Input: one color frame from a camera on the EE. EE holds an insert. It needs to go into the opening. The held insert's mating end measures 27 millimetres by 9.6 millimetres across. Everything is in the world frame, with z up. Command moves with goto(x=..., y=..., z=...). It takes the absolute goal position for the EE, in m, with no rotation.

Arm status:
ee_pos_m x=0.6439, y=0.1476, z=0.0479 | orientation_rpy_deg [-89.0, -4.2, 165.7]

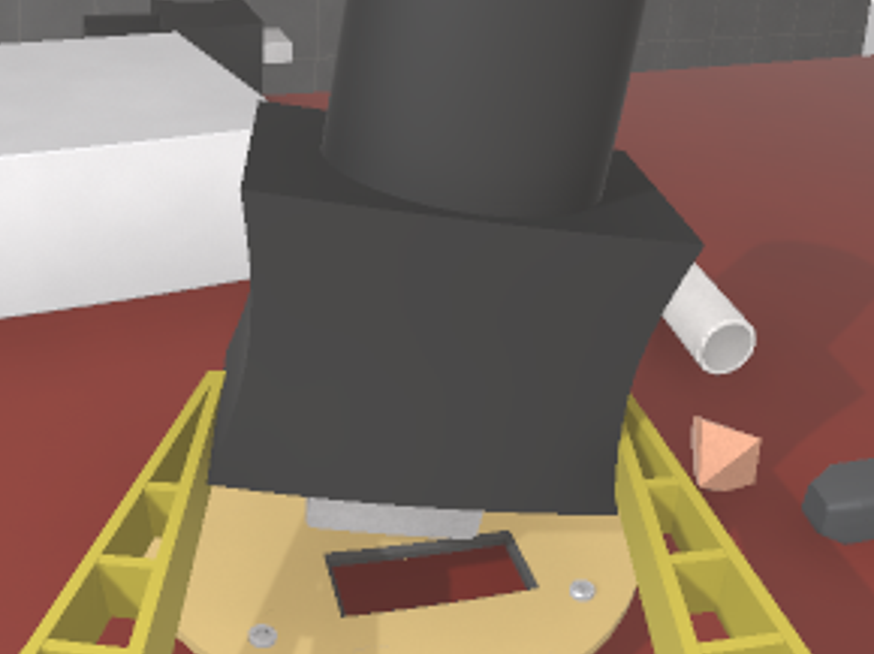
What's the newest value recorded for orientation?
[-89.0, -4.2, 165.7]

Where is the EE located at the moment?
x=0.6439, y=0.1476, z=0.0479

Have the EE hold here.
goto(x=0.6439, y=0.1476, z=0.0479)

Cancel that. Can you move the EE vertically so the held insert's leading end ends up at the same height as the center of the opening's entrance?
goto(x=0.6439, y=0.1476, z=0.0380)
